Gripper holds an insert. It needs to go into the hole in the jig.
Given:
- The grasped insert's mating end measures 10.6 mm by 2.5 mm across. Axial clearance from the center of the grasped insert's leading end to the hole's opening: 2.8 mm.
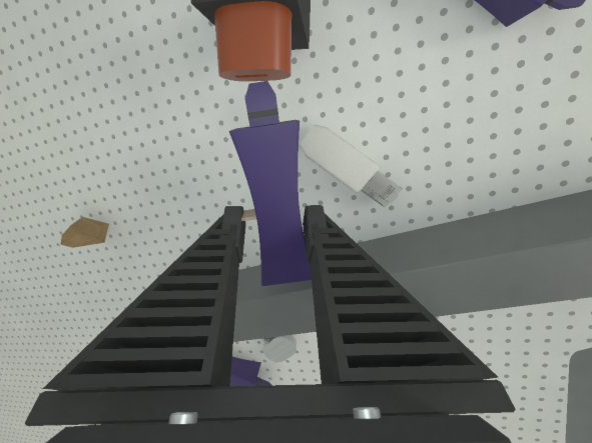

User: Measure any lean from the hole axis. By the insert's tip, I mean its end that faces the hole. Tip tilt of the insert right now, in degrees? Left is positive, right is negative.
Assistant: +8°
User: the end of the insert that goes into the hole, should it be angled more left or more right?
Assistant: right
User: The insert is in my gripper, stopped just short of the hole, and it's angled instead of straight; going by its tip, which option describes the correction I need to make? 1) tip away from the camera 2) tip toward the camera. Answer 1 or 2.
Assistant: 1
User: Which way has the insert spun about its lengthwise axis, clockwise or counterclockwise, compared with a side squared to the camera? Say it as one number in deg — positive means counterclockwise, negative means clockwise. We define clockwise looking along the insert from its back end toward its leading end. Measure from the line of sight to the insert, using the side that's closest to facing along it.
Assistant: 2
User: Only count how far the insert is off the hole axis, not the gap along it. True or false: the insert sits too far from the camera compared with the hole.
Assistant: False
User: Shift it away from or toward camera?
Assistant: Away
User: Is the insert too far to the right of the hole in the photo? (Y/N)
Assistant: Y
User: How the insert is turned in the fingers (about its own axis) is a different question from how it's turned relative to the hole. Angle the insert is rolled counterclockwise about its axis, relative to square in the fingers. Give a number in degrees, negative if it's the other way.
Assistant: 0
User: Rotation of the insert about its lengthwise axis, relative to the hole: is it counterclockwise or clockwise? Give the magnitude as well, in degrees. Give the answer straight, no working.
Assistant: clockwise, 13°
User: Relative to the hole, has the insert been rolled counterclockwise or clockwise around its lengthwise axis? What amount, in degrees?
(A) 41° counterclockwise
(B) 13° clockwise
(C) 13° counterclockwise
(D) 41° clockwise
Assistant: B
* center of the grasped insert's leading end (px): [258, 82]
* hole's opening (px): [251, 76]
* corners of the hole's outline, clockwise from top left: [234, 75], [266, 74], [268, 76], [237, 77]
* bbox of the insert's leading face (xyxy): [248, 80, 267, 84]
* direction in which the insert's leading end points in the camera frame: [-0.14, -0.92, -0.38]
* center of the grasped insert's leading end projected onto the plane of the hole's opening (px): [258, 72]
